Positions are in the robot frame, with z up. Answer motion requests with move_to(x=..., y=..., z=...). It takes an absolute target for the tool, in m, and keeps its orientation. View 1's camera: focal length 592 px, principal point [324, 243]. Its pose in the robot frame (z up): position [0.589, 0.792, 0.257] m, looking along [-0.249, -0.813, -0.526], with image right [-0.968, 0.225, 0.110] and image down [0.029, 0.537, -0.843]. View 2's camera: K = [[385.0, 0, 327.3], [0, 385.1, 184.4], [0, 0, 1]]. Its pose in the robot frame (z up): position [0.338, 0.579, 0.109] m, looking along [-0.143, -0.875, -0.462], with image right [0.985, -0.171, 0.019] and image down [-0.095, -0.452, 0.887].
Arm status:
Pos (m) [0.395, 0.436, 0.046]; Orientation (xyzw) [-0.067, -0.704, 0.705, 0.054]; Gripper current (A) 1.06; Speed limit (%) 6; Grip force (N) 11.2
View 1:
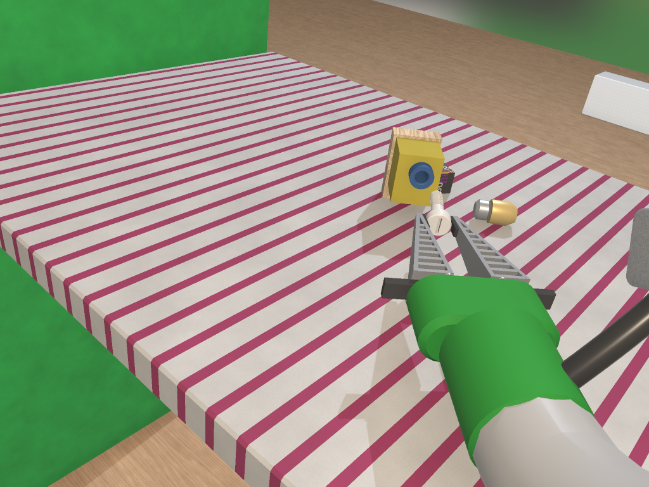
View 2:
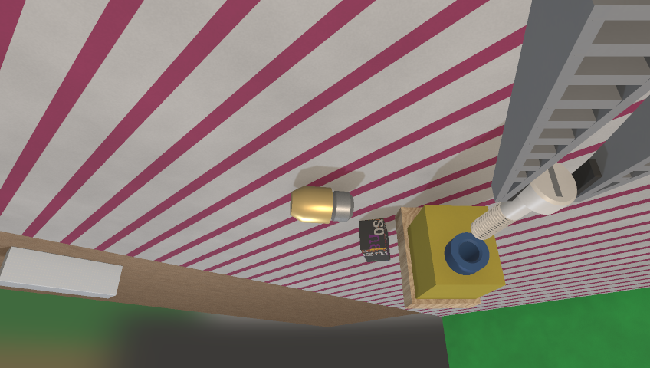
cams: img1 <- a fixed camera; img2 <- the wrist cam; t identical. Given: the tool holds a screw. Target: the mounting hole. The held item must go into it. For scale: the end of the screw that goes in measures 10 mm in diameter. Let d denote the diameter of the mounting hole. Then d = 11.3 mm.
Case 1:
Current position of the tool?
[0.395, 0.436, 0.046]

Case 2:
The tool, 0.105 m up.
move_to(x=0.395, y=0.436, z=0.151)

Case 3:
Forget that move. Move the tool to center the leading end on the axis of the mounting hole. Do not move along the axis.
move_to(x=0.403, y=0.434, z=0.046)
